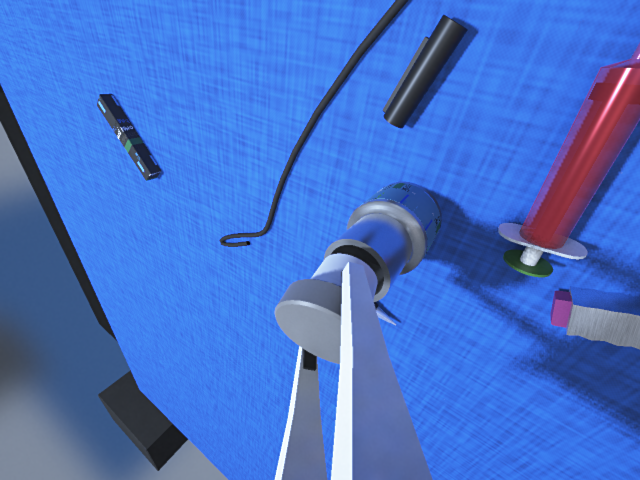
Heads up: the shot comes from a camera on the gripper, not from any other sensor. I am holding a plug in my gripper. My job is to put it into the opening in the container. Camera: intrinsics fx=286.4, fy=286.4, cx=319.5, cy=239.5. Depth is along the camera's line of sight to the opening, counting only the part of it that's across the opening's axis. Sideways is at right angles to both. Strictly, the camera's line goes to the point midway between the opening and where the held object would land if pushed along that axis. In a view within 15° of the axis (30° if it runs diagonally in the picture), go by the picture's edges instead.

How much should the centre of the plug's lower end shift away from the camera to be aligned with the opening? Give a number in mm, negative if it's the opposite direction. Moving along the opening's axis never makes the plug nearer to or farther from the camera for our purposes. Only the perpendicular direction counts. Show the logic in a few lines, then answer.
Leading end at (349, 274), opening at (354, 272)
Gap along the axis ≈ 9.7 mm
Pushed straight in, it lands at (358, 264)
Its miss has a component of 7.8 px towards the camera
Scale that way ≈ 1.5 px/mm
Offset = 7.8 / 1.5 = 5.2 mm
Final answer: 5.2

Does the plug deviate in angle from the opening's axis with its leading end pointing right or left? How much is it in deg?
13 degrees left

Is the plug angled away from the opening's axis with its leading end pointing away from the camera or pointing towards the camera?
towards
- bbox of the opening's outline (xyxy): [328, 244, 383, 297]
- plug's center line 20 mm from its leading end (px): (332, 309)
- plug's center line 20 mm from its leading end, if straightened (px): (326, 299)
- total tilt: 16 degrees
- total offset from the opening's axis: 5.3 mm
